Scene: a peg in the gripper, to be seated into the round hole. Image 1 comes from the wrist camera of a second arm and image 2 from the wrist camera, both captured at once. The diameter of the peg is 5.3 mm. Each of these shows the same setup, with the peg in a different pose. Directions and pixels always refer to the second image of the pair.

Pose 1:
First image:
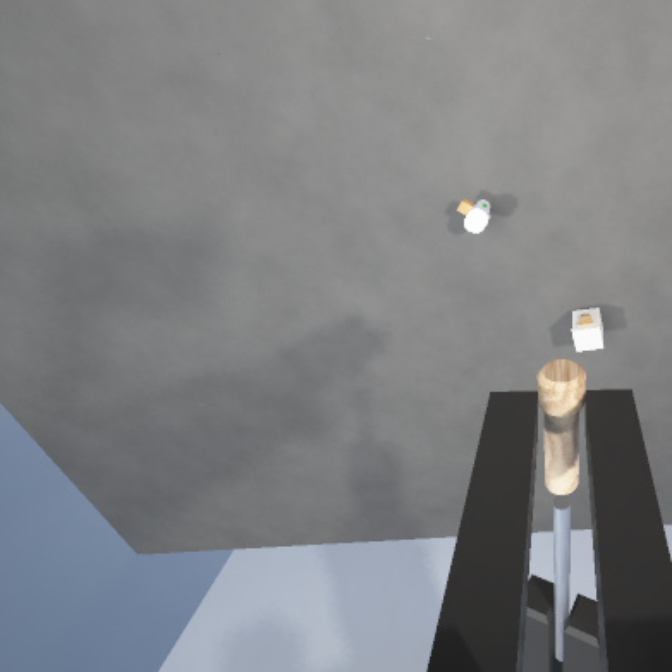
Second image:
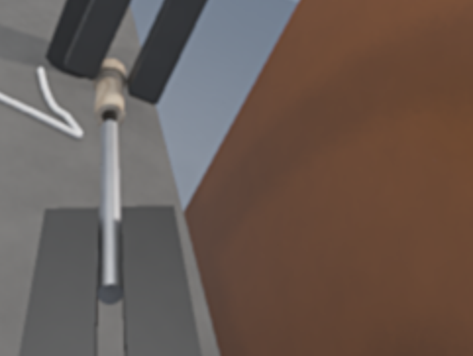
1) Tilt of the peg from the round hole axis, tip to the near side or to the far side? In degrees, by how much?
0.0 deg
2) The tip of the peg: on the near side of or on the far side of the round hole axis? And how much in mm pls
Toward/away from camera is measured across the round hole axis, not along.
0.0 mm
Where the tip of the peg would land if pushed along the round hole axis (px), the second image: x=109, y=116
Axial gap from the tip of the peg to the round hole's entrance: 8.2 mm

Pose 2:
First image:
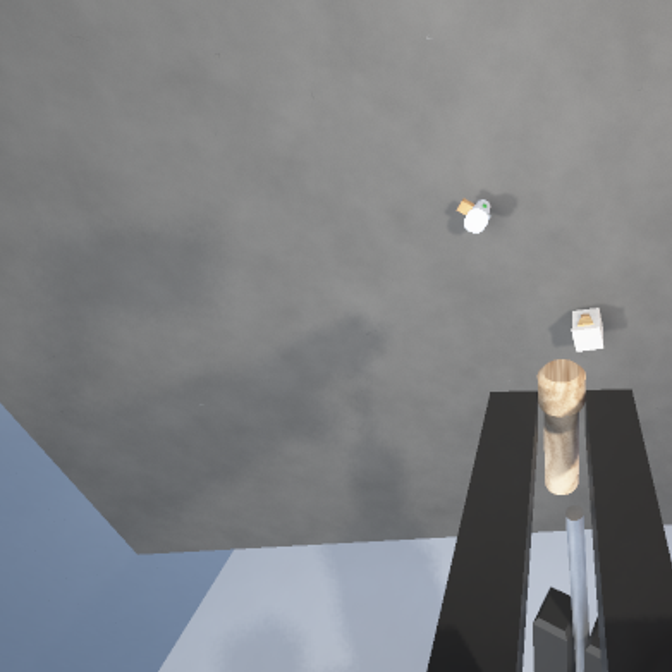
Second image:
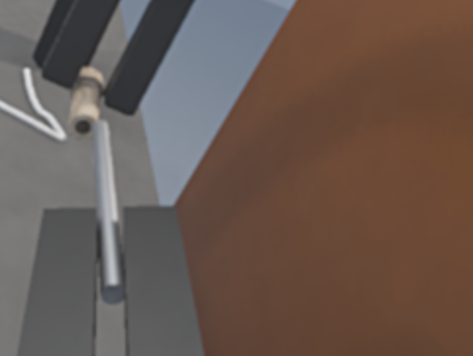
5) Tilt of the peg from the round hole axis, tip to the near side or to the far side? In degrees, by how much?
0.0 deg
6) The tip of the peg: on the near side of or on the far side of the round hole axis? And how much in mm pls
Near side, 3.5 mm
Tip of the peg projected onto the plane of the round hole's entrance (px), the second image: x=100, y=118
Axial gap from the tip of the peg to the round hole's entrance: 6.2 mm

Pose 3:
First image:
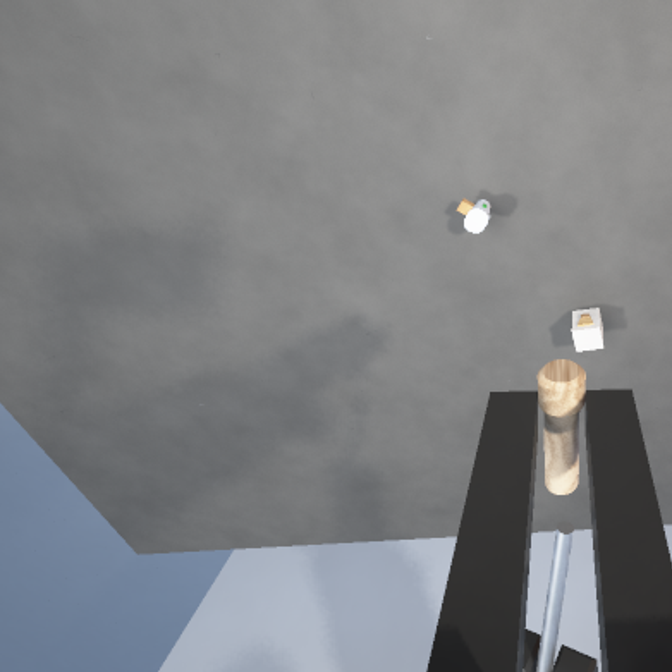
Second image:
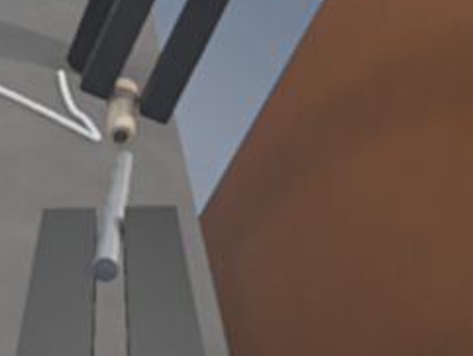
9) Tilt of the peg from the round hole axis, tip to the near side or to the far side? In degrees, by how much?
Far side, 13.5 deg
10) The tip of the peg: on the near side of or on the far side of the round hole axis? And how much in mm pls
Near side, 1.2 mm
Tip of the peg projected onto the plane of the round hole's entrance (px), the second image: x=125, y=134
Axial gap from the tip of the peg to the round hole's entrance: 16.6 mm

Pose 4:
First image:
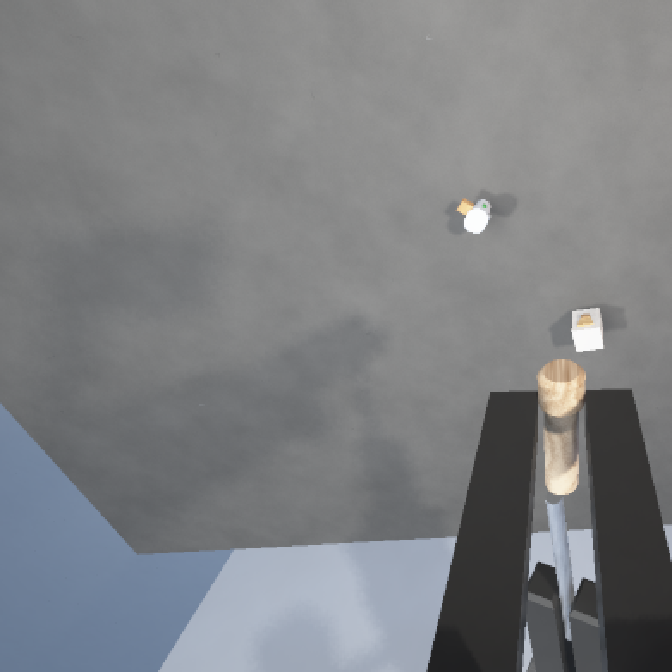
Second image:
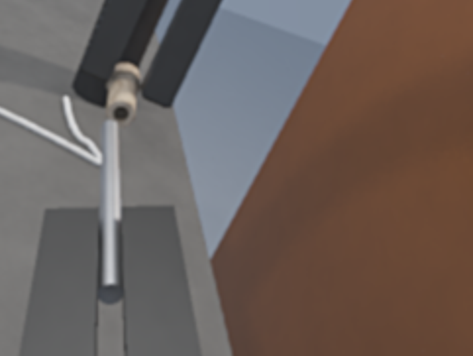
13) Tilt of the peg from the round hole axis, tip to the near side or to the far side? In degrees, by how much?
Near side, 4.1 deg
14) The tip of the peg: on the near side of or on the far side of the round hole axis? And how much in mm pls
Far side, 1.8 mm
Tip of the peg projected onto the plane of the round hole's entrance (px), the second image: x=111, y=117
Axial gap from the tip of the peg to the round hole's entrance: 8.7 mm

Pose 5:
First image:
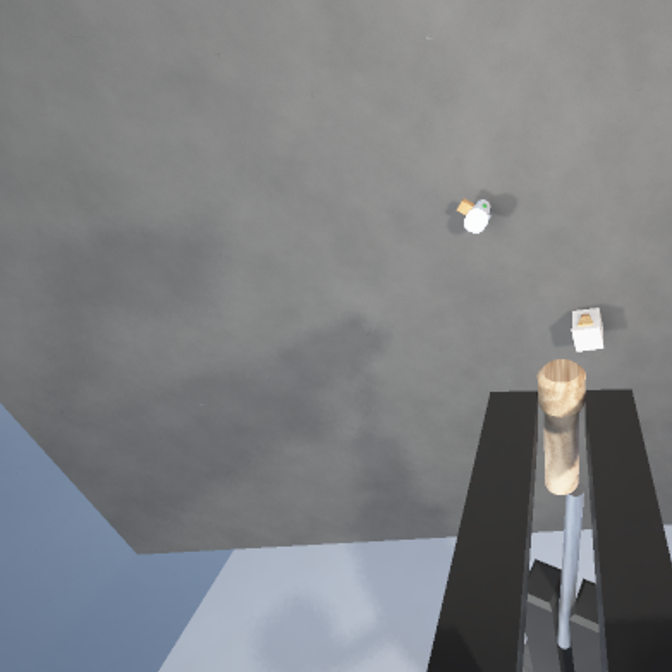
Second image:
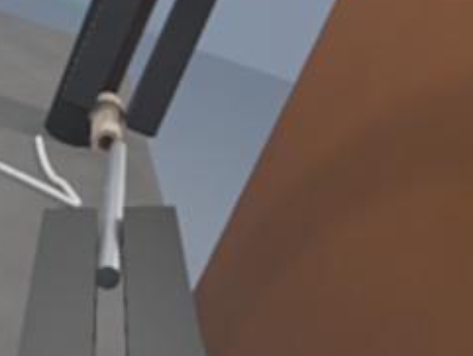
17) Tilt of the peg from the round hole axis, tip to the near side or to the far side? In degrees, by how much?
Far side, 0.3 deg
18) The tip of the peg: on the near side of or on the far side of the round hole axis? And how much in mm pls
Far side, 1.3 mm
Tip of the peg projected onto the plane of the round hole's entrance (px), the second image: x=118, y=146
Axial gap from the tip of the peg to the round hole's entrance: 2.5 mm

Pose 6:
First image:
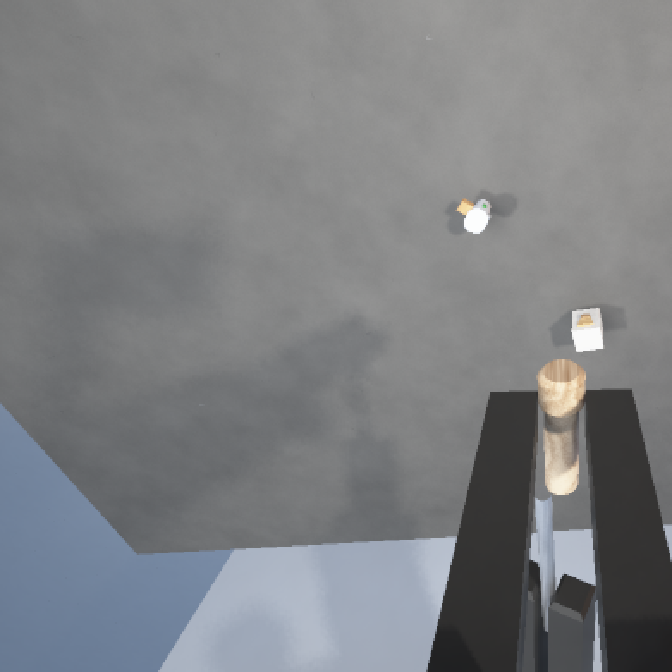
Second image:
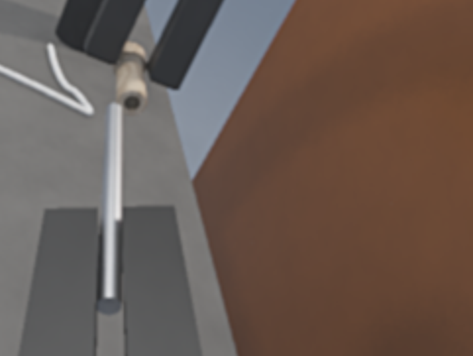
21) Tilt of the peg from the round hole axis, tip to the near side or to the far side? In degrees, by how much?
Near side, 4.8 deg
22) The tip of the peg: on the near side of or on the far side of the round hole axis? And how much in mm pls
Near side, 0.9 mm
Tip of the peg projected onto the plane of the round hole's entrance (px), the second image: x=113, y=101
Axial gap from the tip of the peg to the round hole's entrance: 6.2 mm
